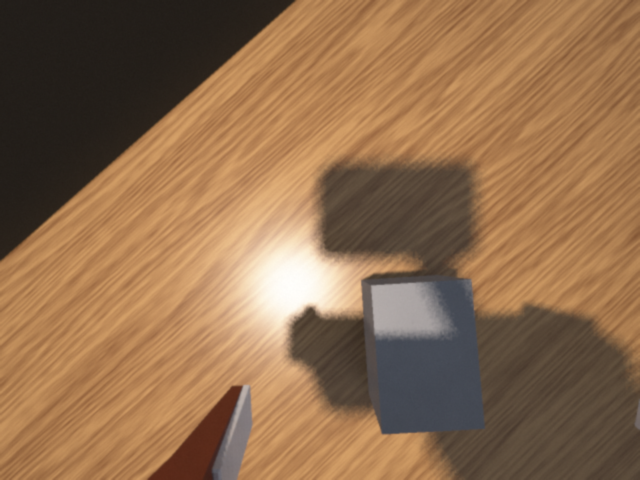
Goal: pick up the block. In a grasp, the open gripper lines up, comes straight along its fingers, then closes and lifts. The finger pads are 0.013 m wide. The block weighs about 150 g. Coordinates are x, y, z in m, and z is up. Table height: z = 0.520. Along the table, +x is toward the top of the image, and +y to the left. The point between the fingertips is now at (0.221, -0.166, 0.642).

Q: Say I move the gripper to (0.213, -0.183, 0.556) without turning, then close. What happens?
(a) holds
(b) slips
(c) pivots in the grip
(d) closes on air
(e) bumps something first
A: a

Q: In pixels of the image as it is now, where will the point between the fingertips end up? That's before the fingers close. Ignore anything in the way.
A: (419, 353)

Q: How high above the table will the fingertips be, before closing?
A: 0.036 m

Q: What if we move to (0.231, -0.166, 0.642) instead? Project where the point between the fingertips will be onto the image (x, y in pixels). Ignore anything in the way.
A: (441, 364)

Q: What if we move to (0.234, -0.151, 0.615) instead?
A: (371, 334)
